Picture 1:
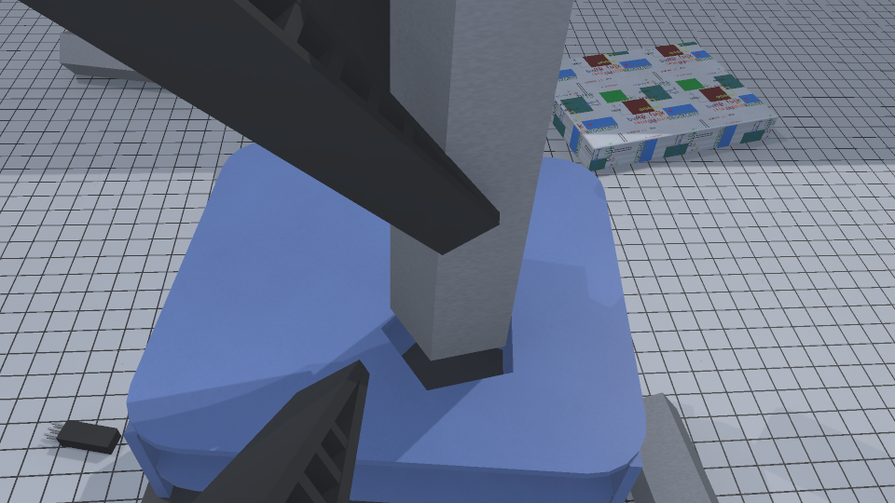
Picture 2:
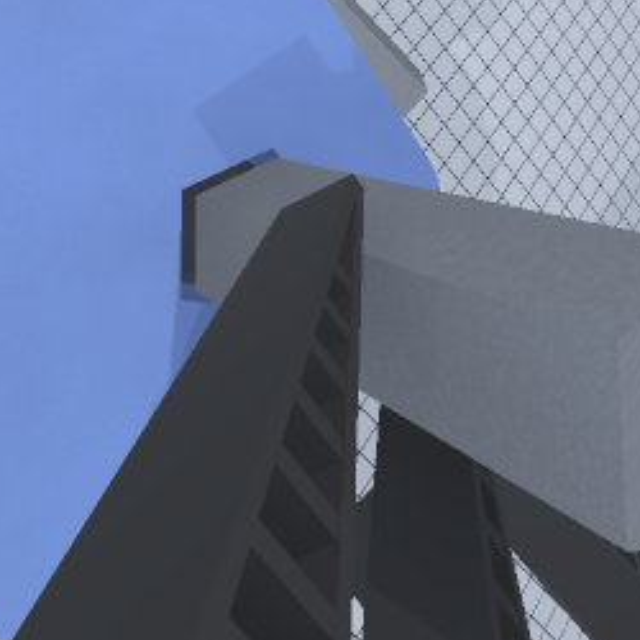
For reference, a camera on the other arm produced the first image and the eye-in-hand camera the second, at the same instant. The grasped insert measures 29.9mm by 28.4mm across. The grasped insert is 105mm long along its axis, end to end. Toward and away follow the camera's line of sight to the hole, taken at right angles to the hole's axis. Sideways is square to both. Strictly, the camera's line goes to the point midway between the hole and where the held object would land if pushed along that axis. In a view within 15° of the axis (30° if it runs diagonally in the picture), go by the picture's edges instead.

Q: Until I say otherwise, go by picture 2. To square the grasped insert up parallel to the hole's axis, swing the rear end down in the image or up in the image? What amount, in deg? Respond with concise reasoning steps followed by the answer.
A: Tip at (255, 233)
50 mm back along its center line: (394, 287)
If it were straight, that would be at (392, 289)
The difference has a component of 2.1 px up in the image
At about 6.81 px/mm, that's 2.1 / 6.81 = 0.3 mm
Its rear end leans asin(0.3 / 50) = 0° that way
Answer: 0°
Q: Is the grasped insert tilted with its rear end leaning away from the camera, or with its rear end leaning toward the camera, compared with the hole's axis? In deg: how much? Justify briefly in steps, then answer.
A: Tip at (255, 233)
50 mm back along its center line: (394, 287)
If it were straight, that would be at (392, 289)
The difference has a component of 0.8 px away from the camera
At about 5.11 px/mm, that's 0.8 / 5.11 = 0.2 mm
Its rear end leans asin(0.2 / 50) = 0° that way
Answer: 0°
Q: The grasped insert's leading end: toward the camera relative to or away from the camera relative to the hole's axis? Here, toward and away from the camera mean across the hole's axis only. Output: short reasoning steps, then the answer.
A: Picture 2: tip at (255, 233), hole at (249, 233)
Picture 1: tip at (453, 312), hole at (453, 332)
Let g be the gap along the axis, d the offset away from picture 2's camera, and s the offset downward in picture 2
s ≈ -0.4 mm
In picture 2 it looks 1.2 mm out along the axis: 0.46 g + 0.89 d = 1.2
In picture 1 it looks 5.0 mm out along the axis: 0.61 g - 0.69 d - 0.39 s = 5.0
Solving: g = 6.0 mm, d = -1.7 mm
Answer: Toward
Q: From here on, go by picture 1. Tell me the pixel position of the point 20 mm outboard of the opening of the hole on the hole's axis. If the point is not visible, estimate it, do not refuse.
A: (458, 280)
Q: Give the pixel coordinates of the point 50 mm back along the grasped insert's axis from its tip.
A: (470, 151)
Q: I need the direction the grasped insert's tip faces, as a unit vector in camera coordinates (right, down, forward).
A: [-0.06, 0.70, 0.71]
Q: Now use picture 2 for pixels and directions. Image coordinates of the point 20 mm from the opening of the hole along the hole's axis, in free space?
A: (293, 251)
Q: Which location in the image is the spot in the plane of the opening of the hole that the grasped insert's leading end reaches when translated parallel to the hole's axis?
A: (243, 228)
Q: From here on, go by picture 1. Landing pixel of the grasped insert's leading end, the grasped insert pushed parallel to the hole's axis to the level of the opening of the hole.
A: (452, 327)
